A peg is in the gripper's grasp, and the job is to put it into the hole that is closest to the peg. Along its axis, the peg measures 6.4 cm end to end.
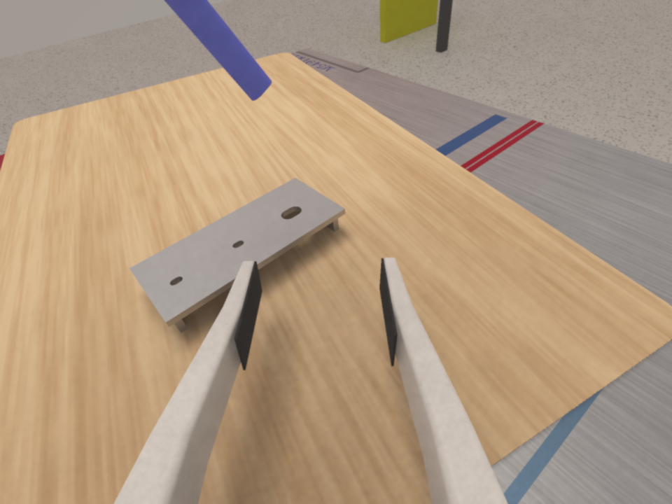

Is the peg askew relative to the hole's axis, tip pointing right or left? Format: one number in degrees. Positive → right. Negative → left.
29
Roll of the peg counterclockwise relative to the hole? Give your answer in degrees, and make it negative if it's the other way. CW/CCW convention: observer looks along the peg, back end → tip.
0
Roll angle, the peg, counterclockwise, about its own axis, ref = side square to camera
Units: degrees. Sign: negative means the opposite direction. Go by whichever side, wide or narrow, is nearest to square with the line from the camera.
19
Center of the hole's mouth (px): (291, 212)
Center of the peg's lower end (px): (262, 91)
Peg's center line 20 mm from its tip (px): (218, 38)
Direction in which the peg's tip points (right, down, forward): [0.55, 0.54, 0.64]
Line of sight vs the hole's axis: 52°
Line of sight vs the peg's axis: 75°
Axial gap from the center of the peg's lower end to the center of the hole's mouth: 55 mm
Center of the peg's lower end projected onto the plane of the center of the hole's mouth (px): (290, 214)
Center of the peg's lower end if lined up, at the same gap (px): (263, 89)
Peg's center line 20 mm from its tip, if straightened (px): (246, 25)
